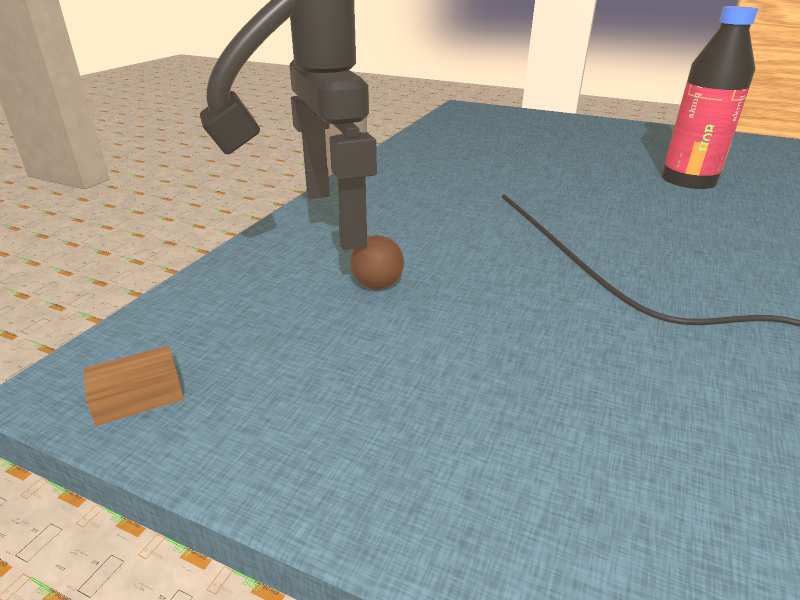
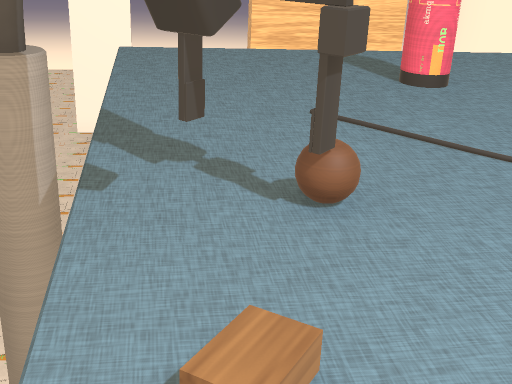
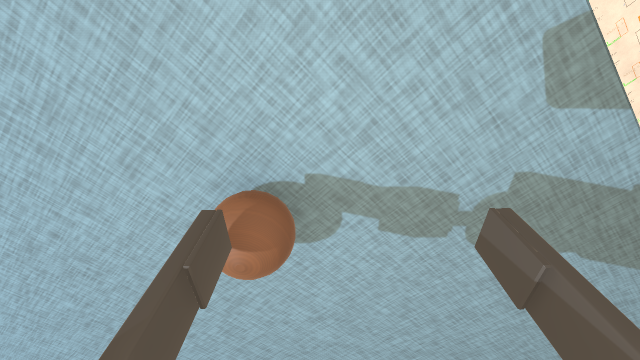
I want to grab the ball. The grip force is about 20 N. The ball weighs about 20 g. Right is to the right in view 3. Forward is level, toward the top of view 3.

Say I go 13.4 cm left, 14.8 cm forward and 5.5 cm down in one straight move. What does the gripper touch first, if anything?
The table
